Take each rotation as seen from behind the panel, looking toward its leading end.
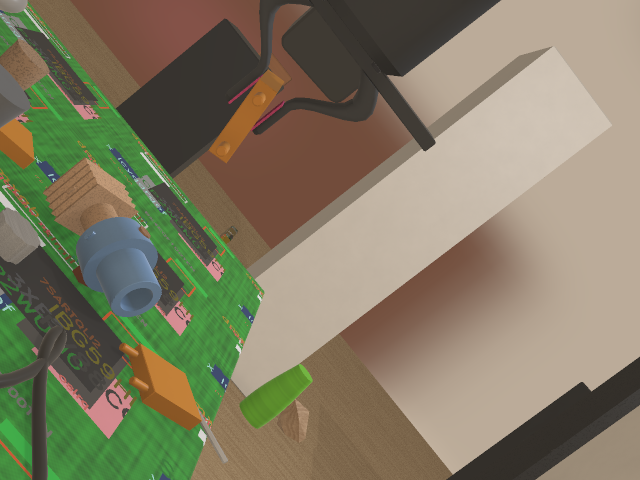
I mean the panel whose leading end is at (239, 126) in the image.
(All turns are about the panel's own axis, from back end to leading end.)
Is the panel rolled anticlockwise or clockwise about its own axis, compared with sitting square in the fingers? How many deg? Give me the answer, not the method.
15 degrees clockwise
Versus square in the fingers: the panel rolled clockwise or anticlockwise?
clockwise
